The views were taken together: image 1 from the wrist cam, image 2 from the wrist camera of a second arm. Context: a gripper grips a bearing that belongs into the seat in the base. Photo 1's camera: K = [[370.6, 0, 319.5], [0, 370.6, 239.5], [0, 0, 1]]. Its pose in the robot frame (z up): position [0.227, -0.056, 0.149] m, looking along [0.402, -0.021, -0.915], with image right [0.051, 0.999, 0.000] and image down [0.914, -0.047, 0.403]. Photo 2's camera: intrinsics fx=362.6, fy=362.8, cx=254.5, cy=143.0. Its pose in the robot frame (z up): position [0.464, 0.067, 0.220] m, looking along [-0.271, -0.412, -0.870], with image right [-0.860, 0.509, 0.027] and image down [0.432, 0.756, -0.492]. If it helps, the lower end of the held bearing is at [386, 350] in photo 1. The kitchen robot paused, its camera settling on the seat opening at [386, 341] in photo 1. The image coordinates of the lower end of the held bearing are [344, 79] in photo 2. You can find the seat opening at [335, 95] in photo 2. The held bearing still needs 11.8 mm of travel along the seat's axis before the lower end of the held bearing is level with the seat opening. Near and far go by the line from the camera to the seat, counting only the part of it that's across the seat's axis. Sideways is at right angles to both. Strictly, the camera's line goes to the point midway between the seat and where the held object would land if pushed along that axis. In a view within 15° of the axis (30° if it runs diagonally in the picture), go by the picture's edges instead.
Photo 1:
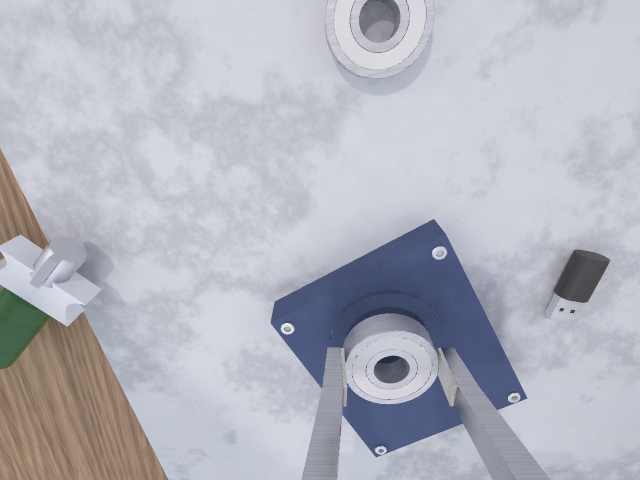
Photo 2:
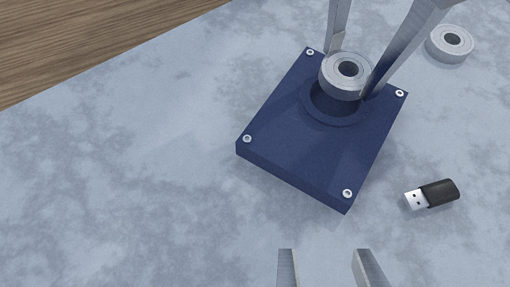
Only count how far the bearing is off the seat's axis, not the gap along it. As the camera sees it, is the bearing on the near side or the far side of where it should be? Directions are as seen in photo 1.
the near side
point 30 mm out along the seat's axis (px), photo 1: [400, 396]
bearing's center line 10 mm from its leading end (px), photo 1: [391, 368]
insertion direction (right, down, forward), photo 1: [0.00, -0.40, 0.92]
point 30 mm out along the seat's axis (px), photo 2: [346, 66]
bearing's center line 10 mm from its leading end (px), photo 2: [348, 69]
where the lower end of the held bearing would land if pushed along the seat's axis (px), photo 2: [340, 90]
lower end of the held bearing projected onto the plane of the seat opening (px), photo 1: [382, 331]
